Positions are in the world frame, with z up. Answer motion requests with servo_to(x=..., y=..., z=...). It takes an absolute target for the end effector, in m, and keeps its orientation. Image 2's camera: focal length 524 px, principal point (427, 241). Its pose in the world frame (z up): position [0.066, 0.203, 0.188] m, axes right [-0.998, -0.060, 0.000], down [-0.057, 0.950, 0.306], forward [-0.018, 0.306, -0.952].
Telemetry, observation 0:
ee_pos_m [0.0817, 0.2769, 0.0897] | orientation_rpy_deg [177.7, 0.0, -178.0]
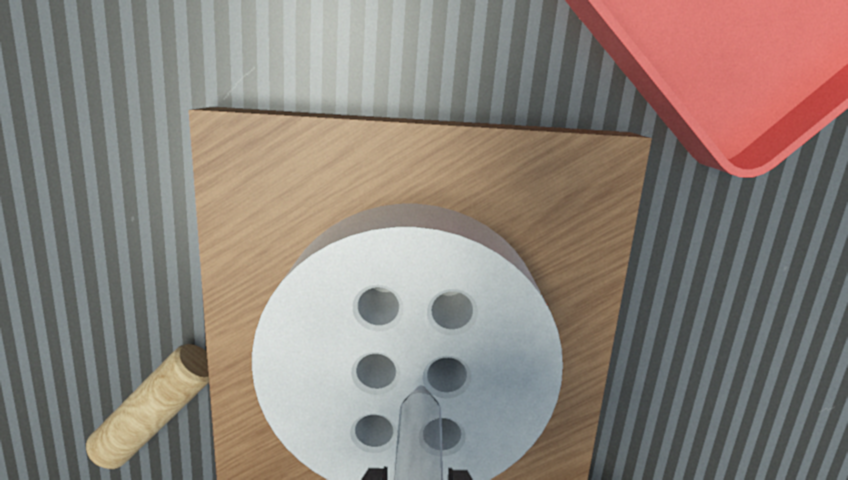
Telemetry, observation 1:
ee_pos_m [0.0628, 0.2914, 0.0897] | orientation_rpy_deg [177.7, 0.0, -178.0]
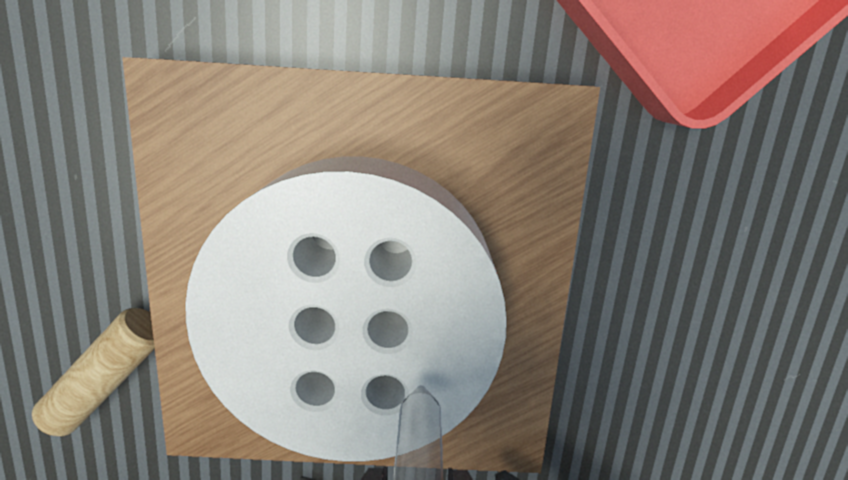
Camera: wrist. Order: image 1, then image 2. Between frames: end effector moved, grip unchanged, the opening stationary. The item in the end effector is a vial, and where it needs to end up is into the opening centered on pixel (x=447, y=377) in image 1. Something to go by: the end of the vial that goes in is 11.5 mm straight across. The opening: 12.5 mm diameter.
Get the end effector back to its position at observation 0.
servo_to(x=0.0817, y=0.2769, z=0.0897)
